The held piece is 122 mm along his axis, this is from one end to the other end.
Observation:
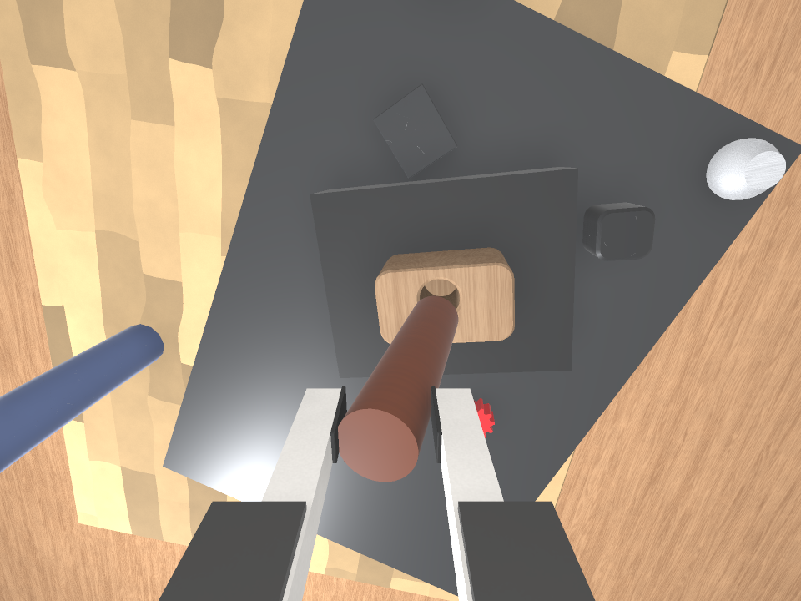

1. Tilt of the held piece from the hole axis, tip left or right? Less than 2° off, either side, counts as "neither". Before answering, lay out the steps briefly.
Tip at (434, 318)
50 mm back along its center line: (418, 353)
If it were straight, that would be at (431, 355)
The difference has a component of 12.9 px left
At about 2.05 px/mm, that's 12.9 / 2.05 = 6.3 mm
Its rear end leans asin(6.3 / 50) = 7° that way, so its tip points right
Answer: right
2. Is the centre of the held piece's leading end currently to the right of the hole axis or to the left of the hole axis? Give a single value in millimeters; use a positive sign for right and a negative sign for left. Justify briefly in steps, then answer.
Tip at (434, 318), hole at (439, 299)
Gap along the axis ≈ 47.6 mm
Pushed straight in, it lands at (436, 294)
Its miss has a component of 3.0 px left
Scale that way ≈ 1.41 px/mm
Offset = 3.0 / 1.41 = 2.1 mm
Answer: -2.1
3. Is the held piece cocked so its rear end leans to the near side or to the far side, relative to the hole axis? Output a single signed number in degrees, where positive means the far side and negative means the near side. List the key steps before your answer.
Tip at (434, 318)
50 mm back along its center line: (418, 353)
If it were straight, that would be at (431, 355)
The difference has a component of 0.3 px to the near side
At about 1.85 px/mm, that's 0.3 / 1.85 = 0.2 mm
Its rear end leans asin(0.2 / 50) = 0° that way
Answer: 0
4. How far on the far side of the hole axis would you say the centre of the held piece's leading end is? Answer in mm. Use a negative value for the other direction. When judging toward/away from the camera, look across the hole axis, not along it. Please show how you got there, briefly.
Tip at (434, 318), hole at (439, 299)
Gap along the axis ≈ 47.6 mm
Pushed straight in, it lands at (436, 294)
Its miss has a component of 4.8 px to the near side
Scale that way ≈ 1.33 px/mm
Offset = 4.8 / 1.33 = 3.6 mm
Answer: -3.6
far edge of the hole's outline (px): (438, 317)
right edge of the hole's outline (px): (459, 300)
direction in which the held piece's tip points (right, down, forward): [0.24, -0.31, 0.92]
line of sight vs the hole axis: 19°
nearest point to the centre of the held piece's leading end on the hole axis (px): (437, 324)
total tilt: 7°
